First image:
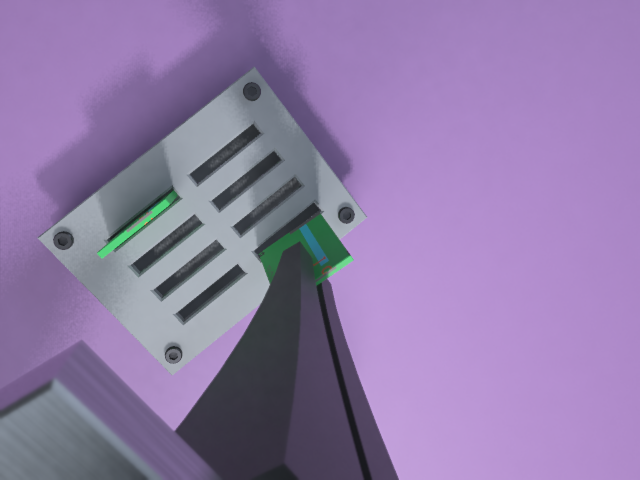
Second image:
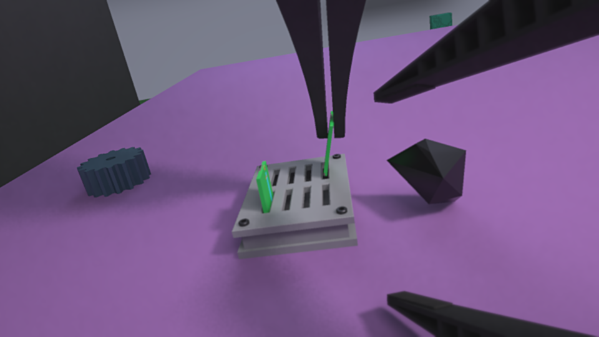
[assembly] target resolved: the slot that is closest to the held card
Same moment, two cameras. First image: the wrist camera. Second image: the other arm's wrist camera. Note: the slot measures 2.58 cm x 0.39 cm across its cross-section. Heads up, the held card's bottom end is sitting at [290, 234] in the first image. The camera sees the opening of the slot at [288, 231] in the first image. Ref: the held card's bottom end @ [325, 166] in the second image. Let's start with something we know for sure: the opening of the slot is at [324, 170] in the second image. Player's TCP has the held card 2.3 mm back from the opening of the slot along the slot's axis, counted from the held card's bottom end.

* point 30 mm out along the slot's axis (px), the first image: [302, 248]
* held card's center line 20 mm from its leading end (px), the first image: [305, 262]
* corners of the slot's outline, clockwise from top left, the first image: [253, 251], [314, 201], [322, 211], [261, 260]
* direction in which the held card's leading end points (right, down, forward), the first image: [-0.27, -0.42, 0.87]
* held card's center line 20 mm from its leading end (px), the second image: [329, 136]
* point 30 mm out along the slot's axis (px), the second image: [317, 124]
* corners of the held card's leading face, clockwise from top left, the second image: [324, 157], [328, 158], [326, 176], [323, 175]
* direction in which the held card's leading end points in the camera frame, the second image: [-0.08, 0.89, 0.46]
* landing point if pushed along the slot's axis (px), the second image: [326, 170]
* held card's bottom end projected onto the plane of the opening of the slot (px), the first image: [289, 233]
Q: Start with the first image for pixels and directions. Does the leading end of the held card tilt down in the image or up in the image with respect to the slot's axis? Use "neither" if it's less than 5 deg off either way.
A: up
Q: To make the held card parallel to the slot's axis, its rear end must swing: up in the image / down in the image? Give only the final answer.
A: up
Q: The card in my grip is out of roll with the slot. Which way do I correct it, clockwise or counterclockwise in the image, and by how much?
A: Counterclockwise, by 3°.
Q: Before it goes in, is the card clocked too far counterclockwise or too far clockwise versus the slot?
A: clockwise
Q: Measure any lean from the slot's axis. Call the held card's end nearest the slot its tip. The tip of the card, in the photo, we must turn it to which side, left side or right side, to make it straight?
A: right
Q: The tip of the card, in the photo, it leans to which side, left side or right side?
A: left
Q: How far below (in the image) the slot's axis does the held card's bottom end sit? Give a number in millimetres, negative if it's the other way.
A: 0.8
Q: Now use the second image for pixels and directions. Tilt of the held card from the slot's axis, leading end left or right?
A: left
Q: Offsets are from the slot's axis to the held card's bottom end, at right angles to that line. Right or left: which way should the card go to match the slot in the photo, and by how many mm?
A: Left, 1.0 mm
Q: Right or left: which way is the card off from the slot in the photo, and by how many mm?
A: Right, 1.0 mm
